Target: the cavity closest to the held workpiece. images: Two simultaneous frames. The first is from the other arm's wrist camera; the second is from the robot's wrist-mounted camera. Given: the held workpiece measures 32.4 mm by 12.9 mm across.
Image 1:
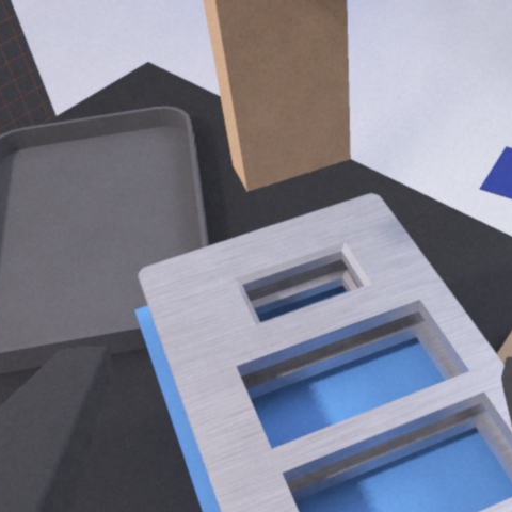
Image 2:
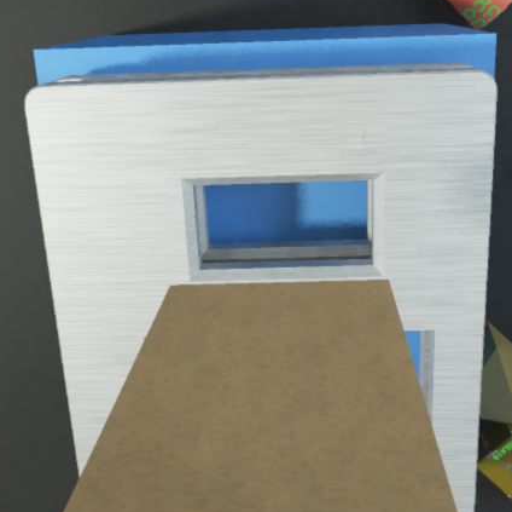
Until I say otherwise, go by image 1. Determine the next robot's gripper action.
It's lined up and straight, so guide it straight in.
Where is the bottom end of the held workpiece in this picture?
(291, 163)
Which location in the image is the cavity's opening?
(302, 281)
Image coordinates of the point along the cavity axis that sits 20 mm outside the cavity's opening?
(298, 240)
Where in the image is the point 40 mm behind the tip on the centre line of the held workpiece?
(278, 35)
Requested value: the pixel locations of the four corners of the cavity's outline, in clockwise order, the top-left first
(241, 280), (341, 246), (364, 282), (259, 319)
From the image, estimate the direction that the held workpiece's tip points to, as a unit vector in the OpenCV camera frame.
[0.06, 0.63, 0.77]
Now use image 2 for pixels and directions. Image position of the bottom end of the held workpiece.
(280, 321)
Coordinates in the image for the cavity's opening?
(284, 228)
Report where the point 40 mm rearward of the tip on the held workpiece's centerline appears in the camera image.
(268, 483)
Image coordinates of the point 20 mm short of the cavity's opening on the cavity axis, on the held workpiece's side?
(281, 259)
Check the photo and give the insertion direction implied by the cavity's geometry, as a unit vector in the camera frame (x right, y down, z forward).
[0.02, -0.33, 0.95]
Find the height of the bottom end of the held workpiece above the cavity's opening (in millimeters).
50.9 mm
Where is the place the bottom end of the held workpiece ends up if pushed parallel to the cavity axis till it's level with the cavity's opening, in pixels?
(287, 224)
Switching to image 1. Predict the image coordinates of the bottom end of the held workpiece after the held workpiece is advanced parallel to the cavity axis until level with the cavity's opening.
(303, 279)
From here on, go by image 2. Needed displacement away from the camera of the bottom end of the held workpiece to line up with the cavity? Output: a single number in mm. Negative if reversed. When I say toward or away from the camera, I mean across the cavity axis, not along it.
0.9
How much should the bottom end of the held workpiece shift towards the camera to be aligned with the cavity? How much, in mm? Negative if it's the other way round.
-0.9
